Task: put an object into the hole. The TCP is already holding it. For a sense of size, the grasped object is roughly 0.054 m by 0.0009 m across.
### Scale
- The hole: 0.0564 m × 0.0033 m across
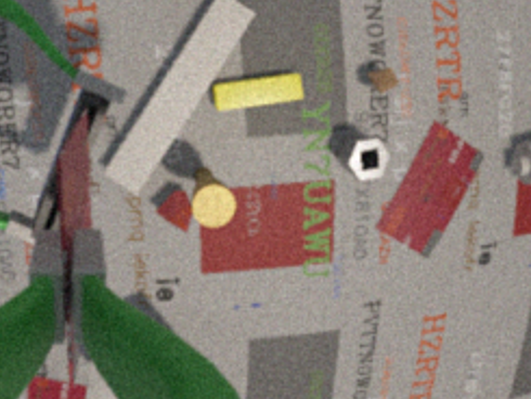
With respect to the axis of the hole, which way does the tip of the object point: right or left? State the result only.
right
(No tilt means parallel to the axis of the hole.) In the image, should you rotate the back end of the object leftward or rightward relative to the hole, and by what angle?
Rightward, 5°
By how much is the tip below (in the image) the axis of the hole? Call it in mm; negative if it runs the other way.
0
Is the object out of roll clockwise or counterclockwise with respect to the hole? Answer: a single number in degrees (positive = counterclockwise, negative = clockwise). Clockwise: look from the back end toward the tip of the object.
24
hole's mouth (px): [69, 171]
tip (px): [88, 184]
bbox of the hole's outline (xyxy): [41, 104, 98, 234]
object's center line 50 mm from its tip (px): [78, 230]
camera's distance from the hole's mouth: 21.8 cm
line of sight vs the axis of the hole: 12 degrees
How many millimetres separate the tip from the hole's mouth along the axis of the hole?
Hard to tell from nearly end-on: probably 18 to 41 mm. A look from the side would settle it.
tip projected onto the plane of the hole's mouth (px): [86, 171]
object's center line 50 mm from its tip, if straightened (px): [95, 227]
